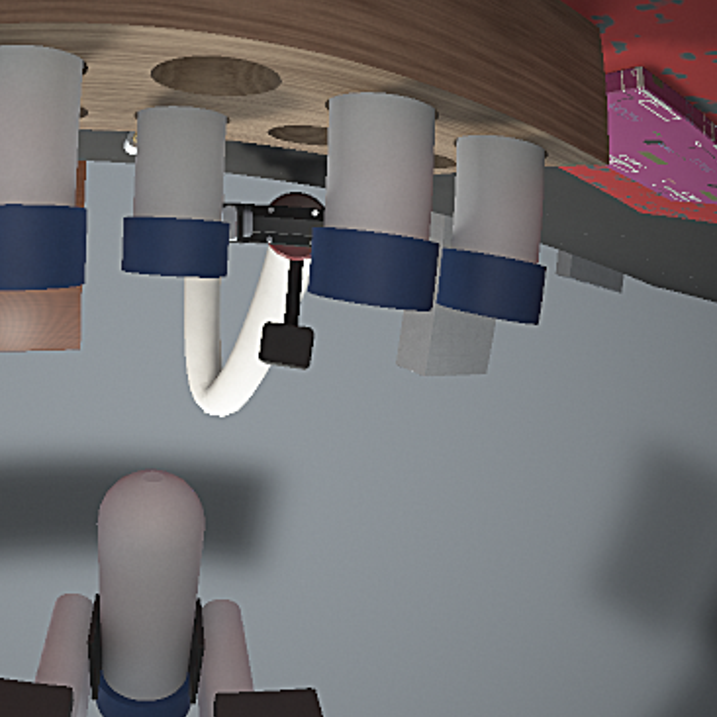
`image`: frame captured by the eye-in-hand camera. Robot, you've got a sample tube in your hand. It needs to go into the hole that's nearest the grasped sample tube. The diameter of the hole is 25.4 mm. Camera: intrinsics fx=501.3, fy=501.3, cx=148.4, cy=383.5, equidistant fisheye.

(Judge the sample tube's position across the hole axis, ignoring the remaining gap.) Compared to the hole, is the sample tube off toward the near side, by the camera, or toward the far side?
Toward the near side, 5 mm.

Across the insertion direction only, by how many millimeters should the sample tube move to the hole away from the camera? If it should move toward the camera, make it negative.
+5 mm

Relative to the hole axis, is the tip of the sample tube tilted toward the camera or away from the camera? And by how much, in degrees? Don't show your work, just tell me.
Toward, 1.4°

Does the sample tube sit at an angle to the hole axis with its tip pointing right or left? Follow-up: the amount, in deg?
Left, 0.9°

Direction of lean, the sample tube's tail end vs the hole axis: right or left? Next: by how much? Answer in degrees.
Right, 0.9°

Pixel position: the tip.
(153, 476)

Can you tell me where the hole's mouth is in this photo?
(215, 78)

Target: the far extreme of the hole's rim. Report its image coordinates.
(212, 95)

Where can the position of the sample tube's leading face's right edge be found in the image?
(164, 477)

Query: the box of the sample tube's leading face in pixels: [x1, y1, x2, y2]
[141, 471, 164, 482]

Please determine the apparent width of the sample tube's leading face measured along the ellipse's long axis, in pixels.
22 px

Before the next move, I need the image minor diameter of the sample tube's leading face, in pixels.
11 px

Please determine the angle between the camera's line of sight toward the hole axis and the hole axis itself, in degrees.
71.5°

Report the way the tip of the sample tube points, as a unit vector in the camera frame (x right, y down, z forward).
[0.03, -0.95, -0.31]

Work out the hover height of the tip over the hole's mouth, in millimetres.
81 mm

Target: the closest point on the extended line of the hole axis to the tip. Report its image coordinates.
(190, 468)

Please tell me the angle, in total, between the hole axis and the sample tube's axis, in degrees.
1.7°
